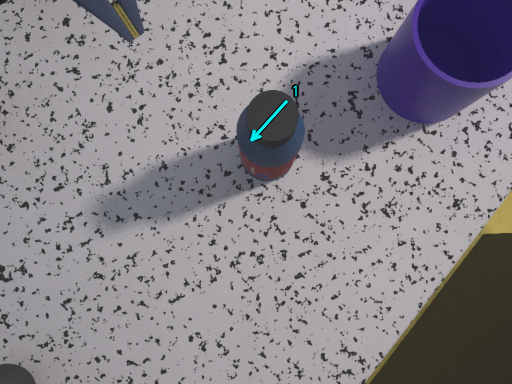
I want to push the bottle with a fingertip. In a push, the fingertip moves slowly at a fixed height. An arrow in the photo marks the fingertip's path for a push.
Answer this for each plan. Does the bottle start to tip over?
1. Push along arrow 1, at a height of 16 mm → No
